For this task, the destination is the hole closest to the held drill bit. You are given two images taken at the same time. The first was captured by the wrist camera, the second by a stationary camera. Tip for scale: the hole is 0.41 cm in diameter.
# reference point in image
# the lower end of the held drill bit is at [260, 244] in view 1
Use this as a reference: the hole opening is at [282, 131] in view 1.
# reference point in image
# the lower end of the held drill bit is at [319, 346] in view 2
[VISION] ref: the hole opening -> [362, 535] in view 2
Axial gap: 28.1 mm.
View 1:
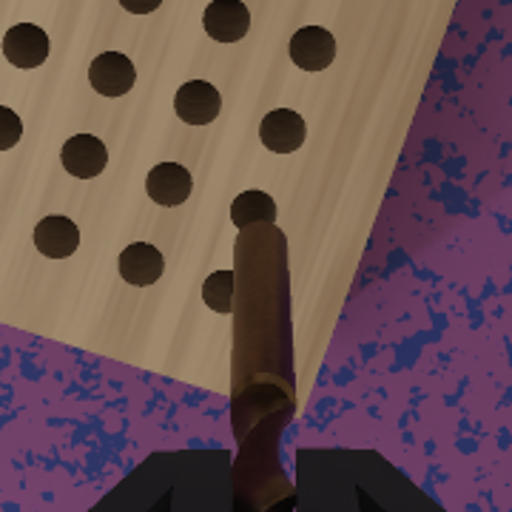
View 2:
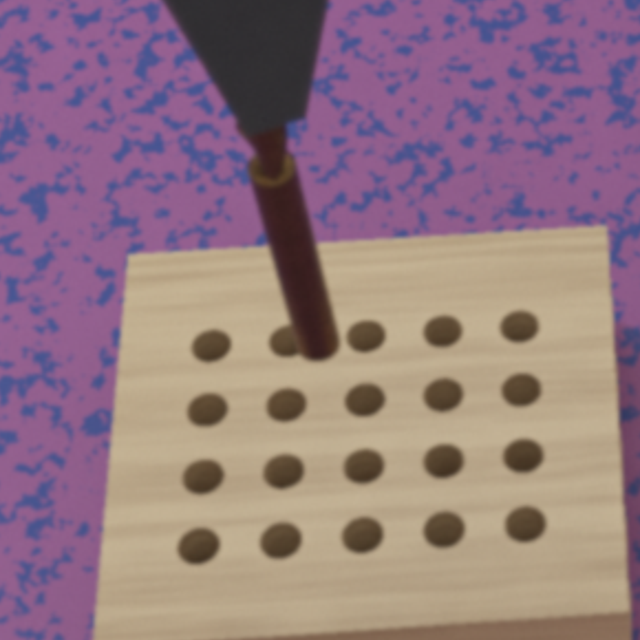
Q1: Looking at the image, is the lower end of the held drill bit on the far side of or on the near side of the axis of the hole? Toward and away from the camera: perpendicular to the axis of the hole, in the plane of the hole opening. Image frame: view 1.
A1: Near side
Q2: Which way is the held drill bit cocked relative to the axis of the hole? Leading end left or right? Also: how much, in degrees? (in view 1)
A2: 0°
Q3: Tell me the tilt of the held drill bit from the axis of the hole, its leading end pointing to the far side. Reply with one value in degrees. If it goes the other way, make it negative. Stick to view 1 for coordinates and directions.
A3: 0
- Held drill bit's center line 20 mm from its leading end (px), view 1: [262, 372]
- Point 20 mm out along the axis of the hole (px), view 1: [287, 214]
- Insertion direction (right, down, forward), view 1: [0.01, -0.17, 0.99]
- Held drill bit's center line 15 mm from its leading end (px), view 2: [290, 238]
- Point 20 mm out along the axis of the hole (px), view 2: [331, 420]
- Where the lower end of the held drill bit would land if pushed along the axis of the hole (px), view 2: [364, 515]
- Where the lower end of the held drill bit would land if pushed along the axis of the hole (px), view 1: [259, 121]
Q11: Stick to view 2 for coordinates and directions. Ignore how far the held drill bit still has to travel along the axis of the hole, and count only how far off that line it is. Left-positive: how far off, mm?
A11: -0.6 mm
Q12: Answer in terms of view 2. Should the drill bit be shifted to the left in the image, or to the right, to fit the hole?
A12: It should be shifted to the left.
